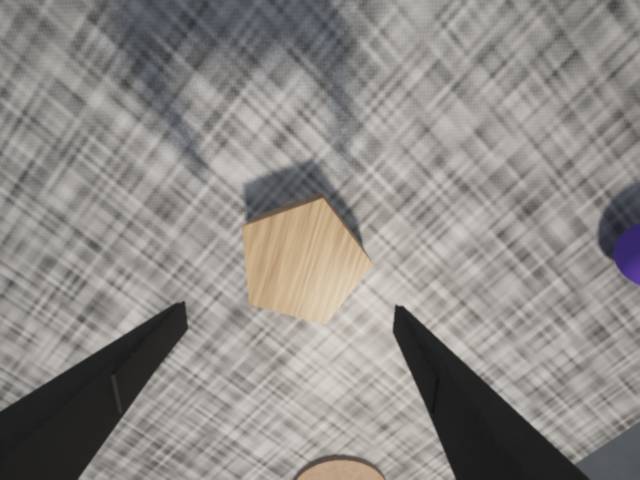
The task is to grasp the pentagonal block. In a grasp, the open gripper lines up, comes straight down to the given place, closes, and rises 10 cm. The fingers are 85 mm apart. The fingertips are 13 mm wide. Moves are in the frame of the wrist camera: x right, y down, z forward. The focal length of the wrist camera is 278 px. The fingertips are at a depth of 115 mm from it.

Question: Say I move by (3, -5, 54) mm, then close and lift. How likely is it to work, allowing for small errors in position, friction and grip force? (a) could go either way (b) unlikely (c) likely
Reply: a
